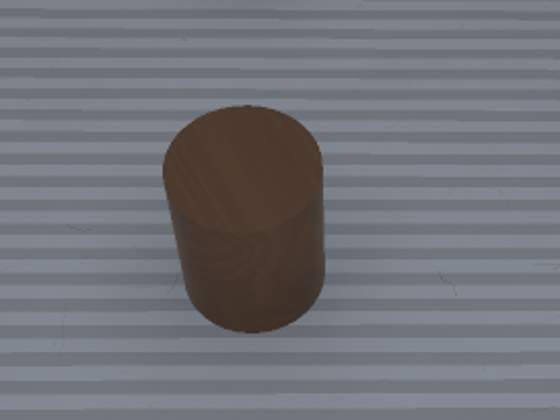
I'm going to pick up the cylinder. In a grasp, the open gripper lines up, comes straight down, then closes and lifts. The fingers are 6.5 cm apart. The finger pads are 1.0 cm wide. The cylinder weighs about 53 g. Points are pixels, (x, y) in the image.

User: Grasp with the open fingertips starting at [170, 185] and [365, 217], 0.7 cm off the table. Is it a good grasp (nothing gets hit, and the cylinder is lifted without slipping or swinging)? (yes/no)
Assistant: no
